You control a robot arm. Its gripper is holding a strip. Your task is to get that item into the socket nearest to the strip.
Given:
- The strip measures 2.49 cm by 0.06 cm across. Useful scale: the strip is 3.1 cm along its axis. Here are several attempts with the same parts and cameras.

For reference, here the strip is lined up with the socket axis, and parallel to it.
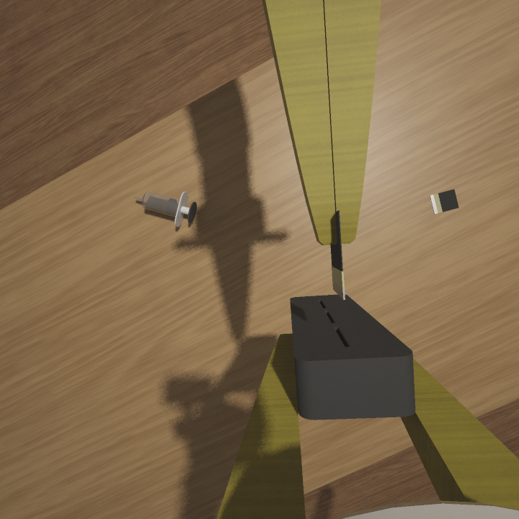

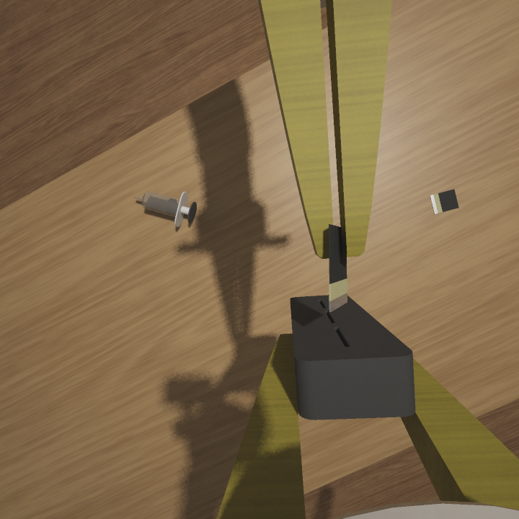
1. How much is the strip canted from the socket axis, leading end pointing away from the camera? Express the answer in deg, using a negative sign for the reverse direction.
-2
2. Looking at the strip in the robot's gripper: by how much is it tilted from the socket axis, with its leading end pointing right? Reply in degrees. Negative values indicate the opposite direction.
-3
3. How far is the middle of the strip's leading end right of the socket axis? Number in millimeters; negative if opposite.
0
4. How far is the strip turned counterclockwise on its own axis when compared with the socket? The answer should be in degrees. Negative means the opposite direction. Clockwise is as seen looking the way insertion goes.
-24
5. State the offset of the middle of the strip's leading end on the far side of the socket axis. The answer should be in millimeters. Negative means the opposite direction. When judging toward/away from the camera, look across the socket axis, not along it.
0
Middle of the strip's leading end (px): x=339, y=306
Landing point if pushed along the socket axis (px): x=340, y=335
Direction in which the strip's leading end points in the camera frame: [0.02, 1.00, 0.03]
